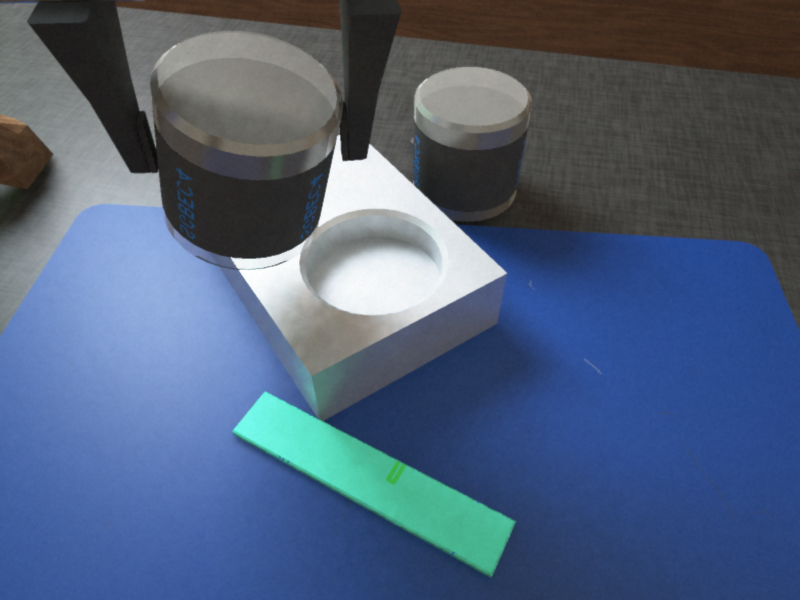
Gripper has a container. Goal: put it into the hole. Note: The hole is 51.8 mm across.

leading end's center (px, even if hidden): [243, 213]
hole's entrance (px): [373, 257]
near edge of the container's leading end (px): [245, 268]
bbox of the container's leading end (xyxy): [169, 163, 312, 268]
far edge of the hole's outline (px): [363, 212]
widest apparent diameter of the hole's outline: 138 px
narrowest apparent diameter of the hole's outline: 98 px
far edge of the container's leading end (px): [241, 163]
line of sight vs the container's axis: 42 degrees
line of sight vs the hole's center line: 45 degrees
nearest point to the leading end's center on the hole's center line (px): [371, 201]
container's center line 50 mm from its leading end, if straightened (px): [208, 73]
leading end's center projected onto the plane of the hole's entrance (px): [257, 269]
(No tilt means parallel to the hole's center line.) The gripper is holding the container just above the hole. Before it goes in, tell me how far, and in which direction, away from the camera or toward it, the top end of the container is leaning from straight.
8 degrees, toward the camera
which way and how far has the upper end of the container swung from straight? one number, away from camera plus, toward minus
-8°
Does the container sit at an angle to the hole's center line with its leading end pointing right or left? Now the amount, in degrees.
left, 13 degrees
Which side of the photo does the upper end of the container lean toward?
The right.
